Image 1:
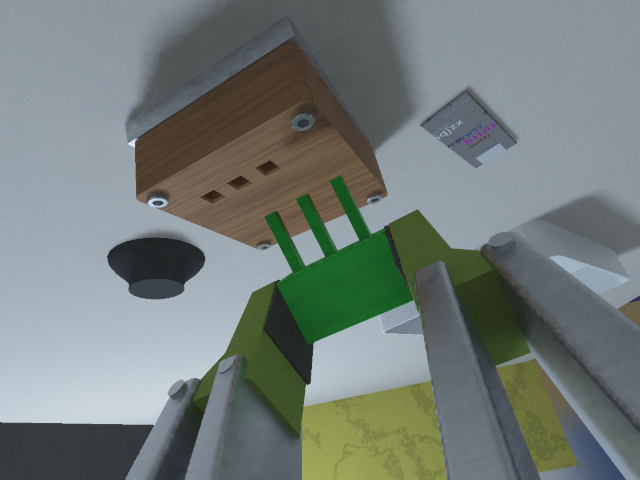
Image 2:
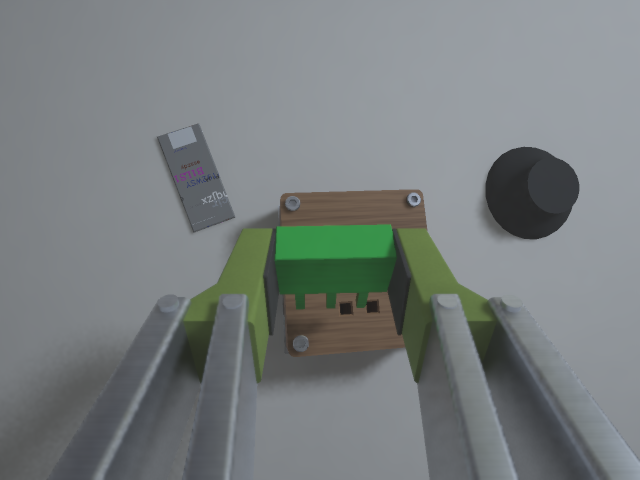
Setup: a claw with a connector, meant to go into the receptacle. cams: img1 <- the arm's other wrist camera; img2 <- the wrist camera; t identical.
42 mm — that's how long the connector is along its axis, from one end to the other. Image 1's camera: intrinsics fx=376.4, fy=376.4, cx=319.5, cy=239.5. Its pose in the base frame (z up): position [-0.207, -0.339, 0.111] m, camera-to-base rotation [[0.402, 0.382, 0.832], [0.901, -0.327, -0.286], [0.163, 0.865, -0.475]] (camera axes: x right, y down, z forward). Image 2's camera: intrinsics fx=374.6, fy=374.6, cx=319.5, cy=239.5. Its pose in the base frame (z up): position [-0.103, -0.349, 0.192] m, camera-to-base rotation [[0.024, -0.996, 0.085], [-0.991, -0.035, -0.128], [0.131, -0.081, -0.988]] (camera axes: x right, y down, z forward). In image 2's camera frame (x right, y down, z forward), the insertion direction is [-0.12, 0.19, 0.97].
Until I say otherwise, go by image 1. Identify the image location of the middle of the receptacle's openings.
(239, 183)

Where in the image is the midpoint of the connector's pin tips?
(302, 196)

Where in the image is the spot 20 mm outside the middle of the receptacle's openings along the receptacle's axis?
(247, 235)

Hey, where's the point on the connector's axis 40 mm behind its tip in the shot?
(359, 309)

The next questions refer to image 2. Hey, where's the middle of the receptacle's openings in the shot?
(372, 306)

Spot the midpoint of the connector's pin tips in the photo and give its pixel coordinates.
(330, 304)

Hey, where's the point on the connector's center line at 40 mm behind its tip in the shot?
(334, 245)

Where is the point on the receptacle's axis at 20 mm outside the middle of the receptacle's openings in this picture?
(385, 306)

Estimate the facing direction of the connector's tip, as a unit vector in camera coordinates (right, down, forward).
[-0.01, 0.60, 0.80]

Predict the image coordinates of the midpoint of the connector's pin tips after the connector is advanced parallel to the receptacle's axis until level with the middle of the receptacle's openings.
(325, 305)

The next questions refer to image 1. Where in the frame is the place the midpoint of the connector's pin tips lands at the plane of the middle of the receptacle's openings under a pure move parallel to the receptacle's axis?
(294, 159)

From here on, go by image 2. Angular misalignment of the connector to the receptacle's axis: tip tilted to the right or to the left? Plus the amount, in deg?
Right, 6°

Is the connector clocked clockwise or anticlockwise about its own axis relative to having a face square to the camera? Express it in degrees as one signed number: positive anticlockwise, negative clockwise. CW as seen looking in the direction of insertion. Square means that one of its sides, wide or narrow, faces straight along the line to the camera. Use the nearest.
6

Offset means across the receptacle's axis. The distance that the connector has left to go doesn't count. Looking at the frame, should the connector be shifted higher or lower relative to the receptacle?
Lower

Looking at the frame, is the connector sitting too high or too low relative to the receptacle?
Too high

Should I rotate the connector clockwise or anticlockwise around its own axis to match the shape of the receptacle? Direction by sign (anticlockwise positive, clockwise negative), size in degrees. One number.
4

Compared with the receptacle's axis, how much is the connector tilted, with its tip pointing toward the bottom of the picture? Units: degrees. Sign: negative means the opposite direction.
26

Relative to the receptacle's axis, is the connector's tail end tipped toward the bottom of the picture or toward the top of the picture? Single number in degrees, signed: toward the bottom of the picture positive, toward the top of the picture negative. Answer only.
-26

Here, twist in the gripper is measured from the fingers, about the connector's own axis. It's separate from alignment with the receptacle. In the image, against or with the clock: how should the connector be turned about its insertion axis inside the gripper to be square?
with the clock

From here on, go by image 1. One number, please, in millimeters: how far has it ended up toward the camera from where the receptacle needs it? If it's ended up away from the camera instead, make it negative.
+8 mm

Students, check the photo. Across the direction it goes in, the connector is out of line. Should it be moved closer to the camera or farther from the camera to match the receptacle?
Farther
